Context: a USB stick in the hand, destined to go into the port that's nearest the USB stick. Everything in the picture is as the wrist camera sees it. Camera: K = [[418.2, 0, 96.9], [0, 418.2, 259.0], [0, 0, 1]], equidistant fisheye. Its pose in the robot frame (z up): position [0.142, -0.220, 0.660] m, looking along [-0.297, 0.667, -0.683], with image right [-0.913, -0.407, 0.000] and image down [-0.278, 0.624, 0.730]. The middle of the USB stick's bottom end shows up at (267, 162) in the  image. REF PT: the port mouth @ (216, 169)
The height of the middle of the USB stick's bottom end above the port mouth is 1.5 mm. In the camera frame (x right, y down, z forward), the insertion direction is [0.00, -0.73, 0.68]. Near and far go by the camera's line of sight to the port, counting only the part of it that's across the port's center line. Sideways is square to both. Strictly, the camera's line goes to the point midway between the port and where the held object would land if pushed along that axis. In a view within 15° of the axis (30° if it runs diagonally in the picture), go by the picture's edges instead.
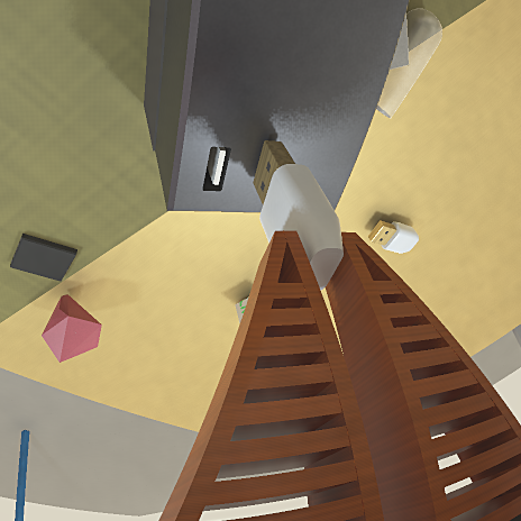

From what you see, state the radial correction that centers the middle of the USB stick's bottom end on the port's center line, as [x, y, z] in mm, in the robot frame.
[8.8, 8.0, 0.0]

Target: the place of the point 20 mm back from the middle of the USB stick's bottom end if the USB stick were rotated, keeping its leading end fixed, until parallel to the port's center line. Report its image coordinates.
(296, 220)

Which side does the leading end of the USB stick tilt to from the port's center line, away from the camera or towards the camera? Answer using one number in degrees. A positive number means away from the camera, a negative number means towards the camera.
0

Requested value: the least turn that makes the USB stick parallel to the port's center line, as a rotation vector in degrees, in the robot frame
[0, 0, 0]

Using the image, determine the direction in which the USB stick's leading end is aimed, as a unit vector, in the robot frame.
[0.00, 0.00, -1.00]

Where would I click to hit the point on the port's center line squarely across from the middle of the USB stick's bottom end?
(217, 173)

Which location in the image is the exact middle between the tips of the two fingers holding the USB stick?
(308, 248)

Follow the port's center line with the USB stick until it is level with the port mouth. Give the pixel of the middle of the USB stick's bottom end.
(265, 159)

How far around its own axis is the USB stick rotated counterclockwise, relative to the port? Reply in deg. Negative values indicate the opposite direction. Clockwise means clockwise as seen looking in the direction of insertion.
0

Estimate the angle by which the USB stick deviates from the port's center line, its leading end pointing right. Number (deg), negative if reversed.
0

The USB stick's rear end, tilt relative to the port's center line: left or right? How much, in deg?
0°

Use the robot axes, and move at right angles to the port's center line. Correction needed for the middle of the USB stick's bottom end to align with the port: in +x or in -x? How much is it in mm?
8.8 mm +x
